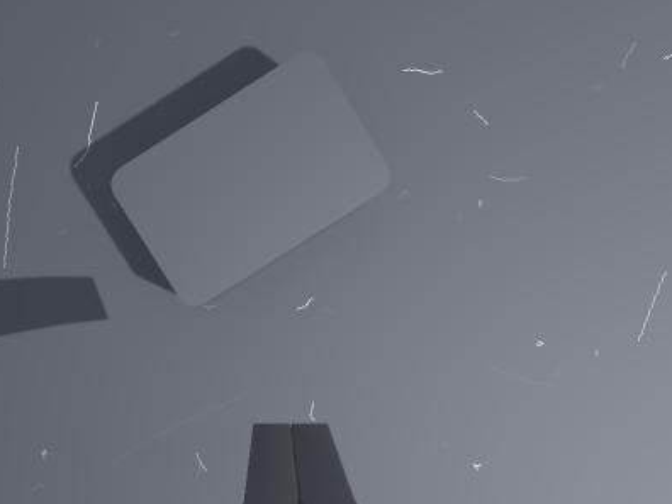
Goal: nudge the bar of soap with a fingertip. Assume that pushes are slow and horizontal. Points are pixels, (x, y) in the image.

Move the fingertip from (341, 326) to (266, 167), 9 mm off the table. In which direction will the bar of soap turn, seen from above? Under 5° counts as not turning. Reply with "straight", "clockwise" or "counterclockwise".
counterclockwise
